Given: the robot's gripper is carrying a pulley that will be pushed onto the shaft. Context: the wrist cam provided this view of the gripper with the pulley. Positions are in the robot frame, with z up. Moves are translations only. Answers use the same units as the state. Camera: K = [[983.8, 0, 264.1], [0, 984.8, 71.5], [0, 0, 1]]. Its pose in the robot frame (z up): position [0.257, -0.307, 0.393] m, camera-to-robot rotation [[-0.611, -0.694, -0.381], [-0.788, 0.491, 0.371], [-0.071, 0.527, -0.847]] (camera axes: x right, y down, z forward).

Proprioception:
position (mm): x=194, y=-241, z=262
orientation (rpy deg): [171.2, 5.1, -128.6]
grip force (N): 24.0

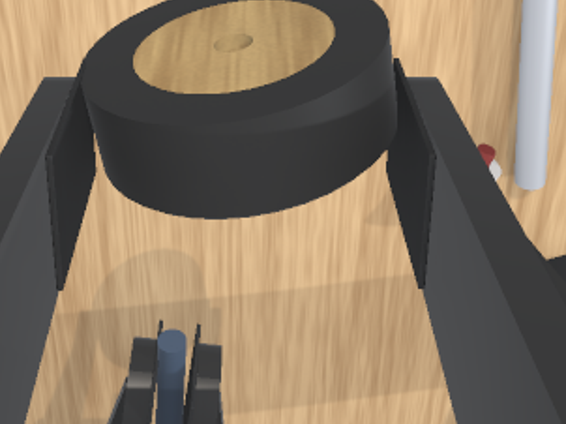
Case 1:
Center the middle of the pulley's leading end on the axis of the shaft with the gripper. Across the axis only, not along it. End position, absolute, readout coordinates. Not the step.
x=202, y=-232, z=258
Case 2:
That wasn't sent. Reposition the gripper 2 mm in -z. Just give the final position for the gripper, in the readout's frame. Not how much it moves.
x=194, y=-241, z=260
